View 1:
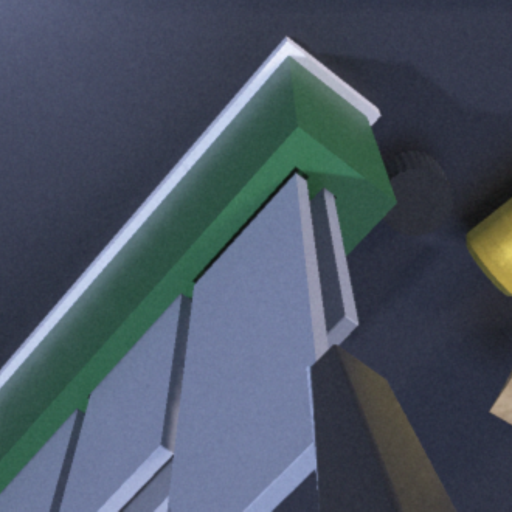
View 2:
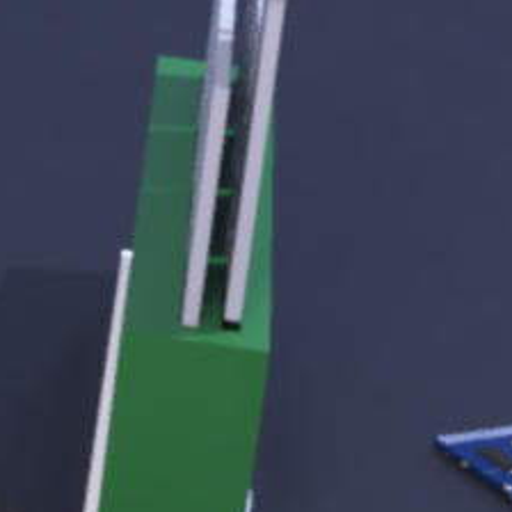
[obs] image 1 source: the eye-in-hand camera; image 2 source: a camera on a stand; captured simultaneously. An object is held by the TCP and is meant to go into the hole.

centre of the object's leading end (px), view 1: [249, 234]
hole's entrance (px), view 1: [249, 229]
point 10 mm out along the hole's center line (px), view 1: [249, 250]
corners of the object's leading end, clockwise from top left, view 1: [295, 172], [306, 180], [204, 292], [194, 285]
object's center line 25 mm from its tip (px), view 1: [248, 291]
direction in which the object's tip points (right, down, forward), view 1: [0.00, -0.31, 0.95]
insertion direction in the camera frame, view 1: [0.00, -0.31, 0.95]
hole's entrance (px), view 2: [232, 296]
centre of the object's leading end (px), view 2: [233, 287]
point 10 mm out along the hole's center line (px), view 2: [238, 252]
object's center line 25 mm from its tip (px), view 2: [249, 177]
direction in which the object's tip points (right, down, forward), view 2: [-0.09, 0.96, 0.27]
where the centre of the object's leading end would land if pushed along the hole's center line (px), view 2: [232, 296]
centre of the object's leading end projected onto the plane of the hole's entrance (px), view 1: [249, 230]
